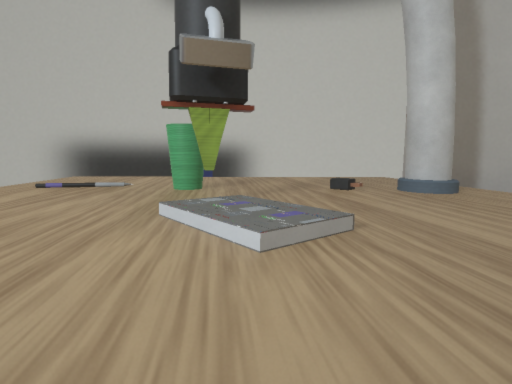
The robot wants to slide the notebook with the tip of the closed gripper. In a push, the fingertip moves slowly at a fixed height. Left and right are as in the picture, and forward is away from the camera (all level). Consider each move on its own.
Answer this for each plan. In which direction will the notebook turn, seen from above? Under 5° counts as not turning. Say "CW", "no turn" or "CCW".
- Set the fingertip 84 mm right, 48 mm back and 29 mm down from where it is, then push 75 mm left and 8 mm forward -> CCW
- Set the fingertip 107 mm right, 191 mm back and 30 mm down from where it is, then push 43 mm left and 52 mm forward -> no turn
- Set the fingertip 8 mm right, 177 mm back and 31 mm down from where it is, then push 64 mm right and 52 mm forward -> CCW
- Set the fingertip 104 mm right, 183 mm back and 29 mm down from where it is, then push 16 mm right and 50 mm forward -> CCW
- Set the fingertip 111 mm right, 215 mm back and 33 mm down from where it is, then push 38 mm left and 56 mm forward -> no turn
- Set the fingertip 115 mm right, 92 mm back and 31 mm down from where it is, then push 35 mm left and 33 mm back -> CW
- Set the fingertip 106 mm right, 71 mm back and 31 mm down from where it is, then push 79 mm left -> CCW
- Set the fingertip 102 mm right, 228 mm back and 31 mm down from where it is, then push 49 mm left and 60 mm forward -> CW
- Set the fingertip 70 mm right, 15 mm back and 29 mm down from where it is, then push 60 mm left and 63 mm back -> CCW
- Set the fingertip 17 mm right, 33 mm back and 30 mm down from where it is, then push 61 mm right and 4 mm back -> CW
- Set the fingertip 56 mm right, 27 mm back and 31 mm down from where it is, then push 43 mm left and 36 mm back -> CCW
